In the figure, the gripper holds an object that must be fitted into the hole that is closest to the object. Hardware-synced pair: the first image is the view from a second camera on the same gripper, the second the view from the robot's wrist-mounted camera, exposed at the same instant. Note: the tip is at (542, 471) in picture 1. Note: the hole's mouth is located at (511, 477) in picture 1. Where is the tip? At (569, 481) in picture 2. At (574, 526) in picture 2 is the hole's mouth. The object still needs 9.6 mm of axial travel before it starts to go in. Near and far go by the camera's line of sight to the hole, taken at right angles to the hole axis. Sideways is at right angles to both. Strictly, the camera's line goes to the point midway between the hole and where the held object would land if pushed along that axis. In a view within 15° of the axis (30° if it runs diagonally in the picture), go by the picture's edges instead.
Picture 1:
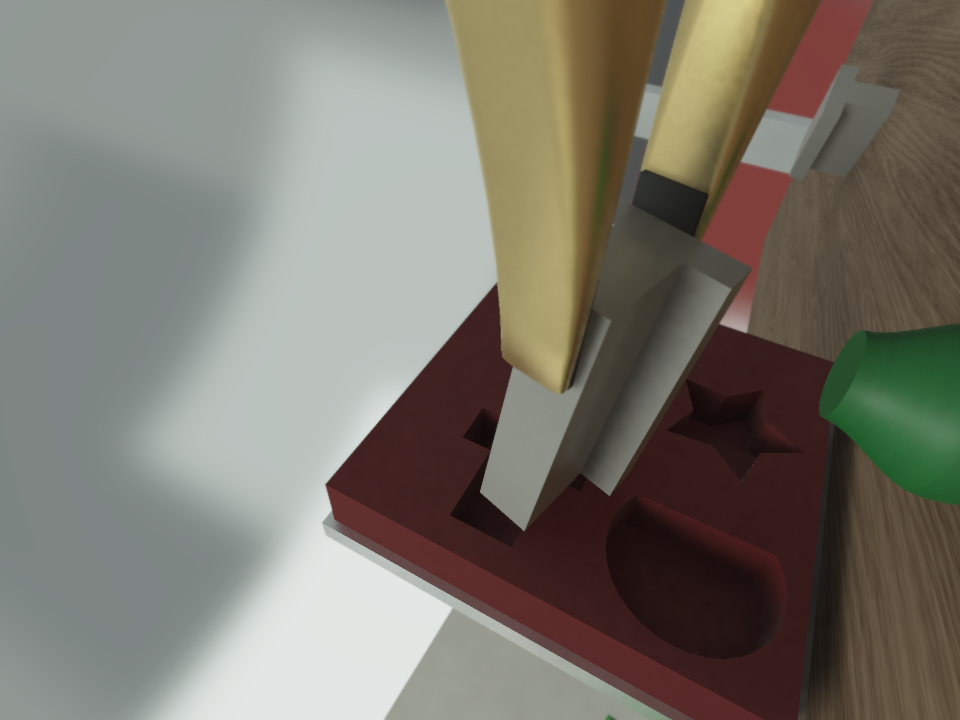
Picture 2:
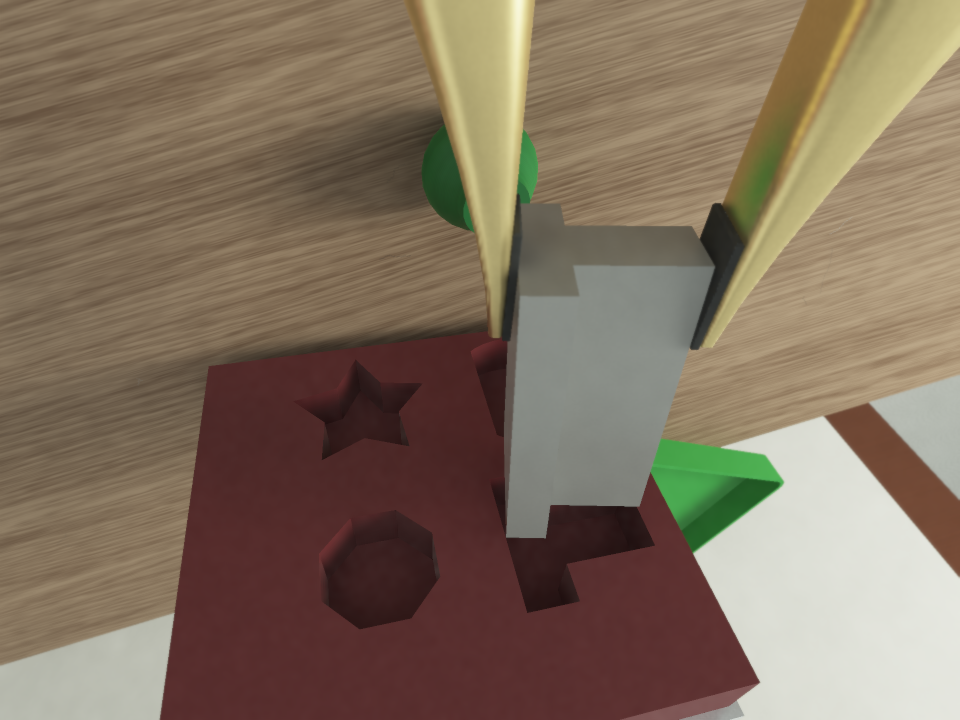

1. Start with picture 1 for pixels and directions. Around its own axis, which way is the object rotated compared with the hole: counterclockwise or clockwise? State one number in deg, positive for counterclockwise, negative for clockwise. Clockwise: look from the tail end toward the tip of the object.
-14
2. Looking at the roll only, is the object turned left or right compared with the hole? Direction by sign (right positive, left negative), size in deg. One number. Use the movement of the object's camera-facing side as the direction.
-14
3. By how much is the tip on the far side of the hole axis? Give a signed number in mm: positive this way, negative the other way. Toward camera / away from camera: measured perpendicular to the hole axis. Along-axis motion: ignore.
-2.2
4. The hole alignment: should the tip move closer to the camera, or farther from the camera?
farther
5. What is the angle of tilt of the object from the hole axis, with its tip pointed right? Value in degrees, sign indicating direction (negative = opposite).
-5
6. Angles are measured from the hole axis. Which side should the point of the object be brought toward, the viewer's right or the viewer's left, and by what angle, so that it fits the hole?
The viewer's right, 5°
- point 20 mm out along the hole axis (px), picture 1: (517, 437)
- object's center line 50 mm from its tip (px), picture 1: (591, 347)
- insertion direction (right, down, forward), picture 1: [-0.04, 0.70, 0.71]
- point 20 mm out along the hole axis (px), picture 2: (587, 488)
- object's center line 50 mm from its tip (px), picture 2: (592, 342)
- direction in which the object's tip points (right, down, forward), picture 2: [0.01, 0.76, 0.65]
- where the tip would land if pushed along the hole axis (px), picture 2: (563, 499)
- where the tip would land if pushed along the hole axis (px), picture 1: (538, 489)
